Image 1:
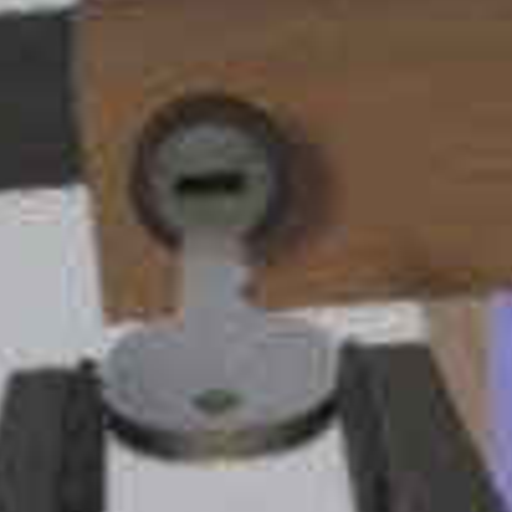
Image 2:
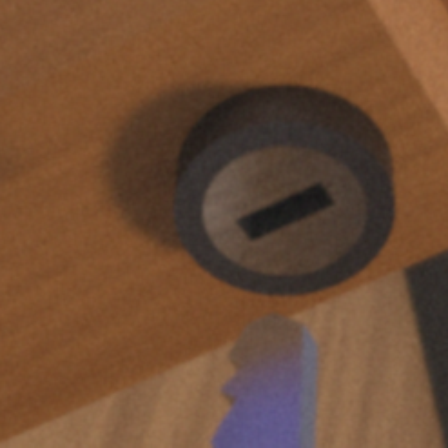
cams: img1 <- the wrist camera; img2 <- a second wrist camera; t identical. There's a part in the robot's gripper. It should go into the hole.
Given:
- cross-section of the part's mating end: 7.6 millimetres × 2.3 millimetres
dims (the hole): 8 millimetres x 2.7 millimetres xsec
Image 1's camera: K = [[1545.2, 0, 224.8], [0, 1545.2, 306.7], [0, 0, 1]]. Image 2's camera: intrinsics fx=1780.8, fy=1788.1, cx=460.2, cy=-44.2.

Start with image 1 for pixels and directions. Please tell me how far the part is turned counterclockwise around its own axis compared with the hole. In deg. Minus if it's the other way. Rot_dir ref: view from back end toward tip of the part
-1
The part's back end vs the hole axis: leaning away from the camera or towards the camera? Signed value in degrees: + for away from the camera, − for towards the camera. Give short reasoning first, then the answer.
If it were straight, the part would be seen about 19° from end-on
It's seen about 25° from end-on
Its back end leans 25 - 19 = 6° away from the camera, so its tip points towards the camera
Answer: 6
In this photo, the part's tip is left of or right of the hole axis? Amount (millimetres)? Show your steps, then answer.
Tip at (221, 233), hole at (210, 184)
Gap along the axis ≈ 14.4 mm
Pushed straight in, it lands at (220, 191)
Its miss has a component of 9.5 px right
Scale that way ≈ 8.92 px/mm
Offset = 9.5 / 8.92 = 1.1 mm
Answer: 1.1 mm right
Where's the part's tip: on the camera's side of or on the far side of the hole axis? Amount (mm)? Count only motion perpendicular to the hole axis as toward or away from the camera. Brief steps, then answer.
Image 1: tip at (221, 233), hole at (210, 184)
Image 2: tip at (267, 329), hole at (285, 211)
Let g be the gap along the axis, d the offset away from image 1's camera, and s the offset to the right in image 1
s ≈ 1.1 mm
In image 1 it looks 5.1 mm out along the axis: 0.3 g + 0.95 d - 0.01 s = 5.1
In image 2 it looks 8.8 mm out along the axis: 0.63 g - 0.7 d + 0.34 s = 8.8
Solving: g = 14.3 mm, d = 0.9 mm
Answer: 0.9 mm to the far side
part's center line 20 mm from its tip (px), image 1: (221, 324)
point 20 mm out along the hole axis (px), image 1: (211, 244)
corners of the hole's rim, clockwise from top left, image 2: (234, 219), (320, 181), (335, 204), (251, 241)
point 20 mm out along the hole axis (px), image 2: (284, 385)
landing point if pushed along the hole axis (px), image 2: (269, 208)
